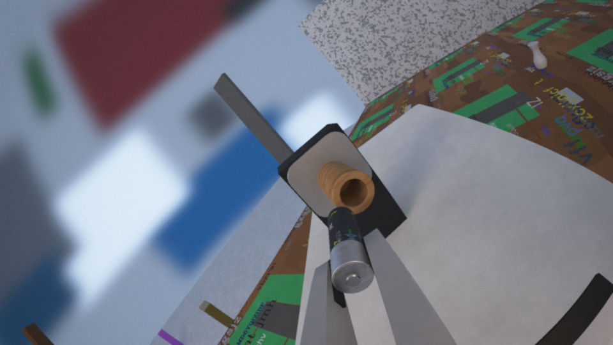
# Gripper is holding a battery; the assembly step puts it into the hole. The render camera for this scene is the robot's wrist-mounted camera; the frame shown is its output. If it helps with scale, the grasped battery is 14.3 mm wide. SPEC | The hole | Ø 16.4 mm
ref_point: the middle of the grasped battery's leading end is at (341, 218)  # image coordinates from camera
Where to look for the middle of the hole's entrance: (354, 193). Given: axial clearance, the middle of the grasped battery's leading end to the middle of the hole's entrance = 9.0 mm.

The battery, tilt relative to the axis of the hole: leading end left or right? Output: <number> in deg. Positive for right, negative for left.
12
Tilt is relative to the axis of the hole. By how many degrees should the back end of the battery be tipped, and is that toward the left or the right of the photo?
12°, toward the right.
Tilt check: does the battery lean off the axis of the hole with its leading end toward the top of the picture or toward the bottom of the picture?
up
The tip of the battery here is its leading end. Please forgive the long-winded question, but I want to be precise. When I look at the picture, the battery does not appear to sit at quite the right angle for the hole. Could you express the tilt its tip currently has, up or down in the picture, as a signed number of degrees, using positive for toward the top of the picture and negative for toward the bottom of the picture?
+2°
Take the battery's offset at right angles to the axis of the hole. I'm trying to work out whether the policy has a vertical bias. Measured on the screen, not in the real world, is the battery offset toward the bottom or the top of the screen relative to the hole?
Bottom
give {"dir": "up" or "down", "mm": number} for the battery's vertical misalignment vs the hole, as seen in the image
{"dir": "down", "mm": 11}
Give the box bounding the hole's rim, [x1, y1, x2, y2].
[340, 178, 367, 207]
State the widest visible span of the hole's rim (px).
29
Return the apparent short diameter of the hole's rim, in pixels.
26
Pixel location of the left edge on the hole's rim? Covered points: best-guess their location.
(340, 194)
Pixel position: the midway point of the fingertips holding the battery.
(349, 252)
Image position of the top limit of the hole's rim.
(355, 178)
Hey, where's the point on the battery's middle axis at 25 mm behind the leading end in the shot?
(346, 242)
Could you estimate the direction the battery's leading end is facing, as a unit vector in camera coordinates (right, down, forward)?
[0.06, -0.22, 0.97]
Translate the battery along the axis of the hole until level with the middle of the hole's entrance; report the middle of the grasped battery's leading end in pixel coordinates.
(336, 213)
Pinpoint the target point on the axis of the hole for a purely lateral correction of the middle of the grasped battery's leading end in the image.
(360, 197)
